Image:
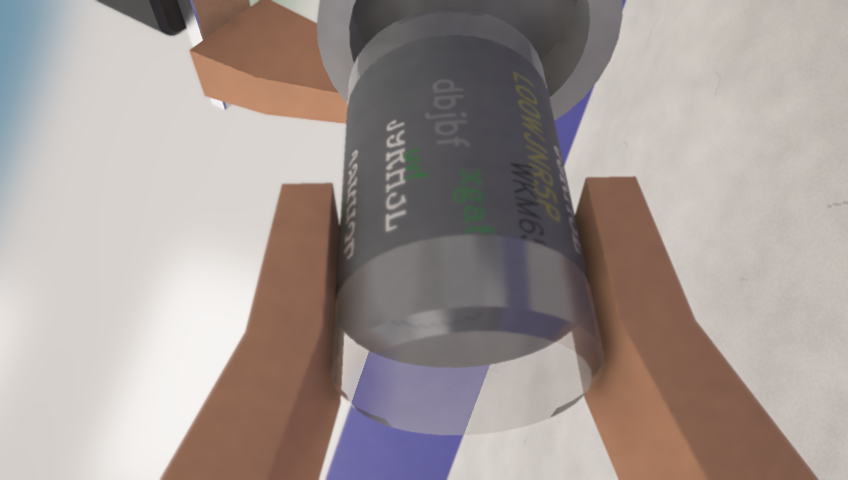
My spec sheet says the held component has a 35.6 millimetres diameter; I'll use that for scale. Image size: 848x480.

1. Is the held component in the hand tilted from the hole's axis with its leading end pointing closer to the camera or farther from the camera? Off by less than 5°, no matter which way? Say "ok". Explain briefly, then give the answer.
If it were straight, the held component would be seen about 40° from end-on
It's seen about 40° from end-on
Its rear end leans 40 - 40 = 0°
Answer: ok

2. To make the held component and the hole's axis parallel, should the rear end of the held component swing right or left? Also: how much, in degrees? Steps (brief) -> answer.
Leading end at [445, 87]
50 mm back along its center line: [463, 324]
If it were straight, that would be at [463, 324]
The difference has a component of 0.0 px left
At about 7.2 px/mm, that's 0.0 / 7.2 = 0.0 mm
Its rear end leans asin(0.0 / 50) = 0° that way
Answer: 0°

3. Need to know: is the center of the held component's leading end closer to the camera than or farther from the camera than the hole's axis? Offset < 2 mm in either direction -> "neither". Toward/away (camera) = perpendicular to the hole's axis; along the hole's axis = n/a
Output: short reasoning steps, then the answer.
Leading end at [445, 87], hole at [468, 41]
Gap along the axis ≈ 1.2 mm
Pushed straight in, it lands at [445, 82]
Its miss has a component of 38.8 px farther from the camera
Scale that way ≈ 4.51 px/mm
Offset = 38.8 / 4.51 = 8.6 mm
Answer: farther

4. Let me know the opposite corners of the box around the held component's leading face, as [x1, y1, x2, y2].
[360, 12, 531, 147]

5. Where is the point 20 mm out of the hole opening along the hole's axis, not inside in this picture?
[477, 119]

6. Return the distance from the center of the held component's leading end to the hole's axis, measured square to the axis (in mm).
9.9 mm
